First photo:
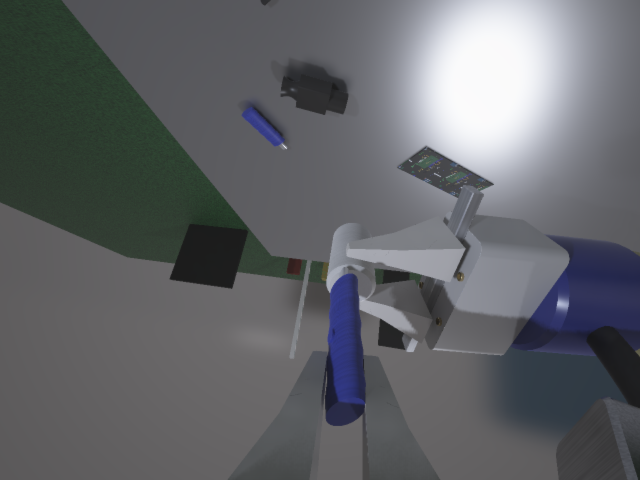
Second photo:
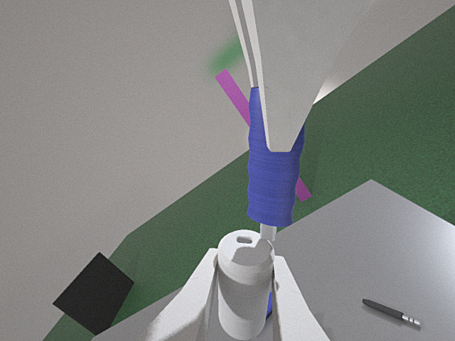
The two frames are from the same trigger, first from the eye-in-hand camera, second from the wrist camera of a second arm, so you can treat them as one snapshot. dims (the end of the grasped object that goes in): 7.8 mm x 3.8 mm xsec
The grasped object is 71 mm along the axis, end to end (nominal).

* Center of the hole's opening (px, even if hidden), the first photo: [343, 287]
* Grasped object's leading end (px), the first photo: [343, 272]
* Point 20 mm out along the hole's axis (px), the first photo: [341, 312]
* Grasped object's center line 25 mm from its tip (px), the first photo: [343, 306]
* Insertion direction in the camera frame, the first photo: [0.12, -0.50, 0.86]
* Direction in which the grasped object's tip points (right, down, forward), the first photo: [0.07, -0.54, 0.84]
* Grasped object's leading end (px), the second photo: [267, 237]
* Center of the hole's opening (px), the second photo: [244, 239]
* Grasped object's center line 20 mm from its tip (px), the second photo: [269, 205]
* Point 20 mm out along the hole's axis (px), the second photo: [246, 207]
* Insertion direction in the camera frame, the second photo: [-0.01, 0.92, 0.40]
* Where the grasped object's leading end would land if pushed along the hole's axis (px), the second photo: [267, 240]
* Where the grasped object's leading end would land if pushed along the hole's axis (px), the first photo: [343, 270]
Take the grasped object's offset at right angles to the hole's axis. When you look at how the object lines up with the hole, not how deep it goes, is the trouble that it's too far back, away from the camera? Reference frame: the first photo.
No
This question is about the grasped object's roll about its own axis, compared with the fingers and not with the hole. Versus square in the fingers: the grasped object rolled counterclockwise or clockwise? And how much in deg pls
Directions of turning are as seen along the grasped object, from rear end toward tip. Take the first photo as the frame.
23 degrees clockwise
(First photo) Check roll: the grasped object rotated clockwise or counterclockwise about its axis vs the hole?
Clockwise
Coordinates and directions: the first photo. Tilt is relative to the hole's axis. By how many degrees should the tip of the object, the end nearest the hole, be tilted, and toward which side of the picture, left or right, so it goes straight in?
3° to the right
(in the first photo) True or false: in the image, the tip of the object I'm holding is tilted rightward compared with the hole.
False
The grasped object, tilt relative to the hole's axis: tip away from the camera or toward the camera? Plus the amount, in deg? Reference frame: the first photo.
2 degrees toward
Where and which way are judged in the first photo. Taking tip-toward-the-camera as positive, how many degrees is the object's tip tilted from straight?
2 degrees
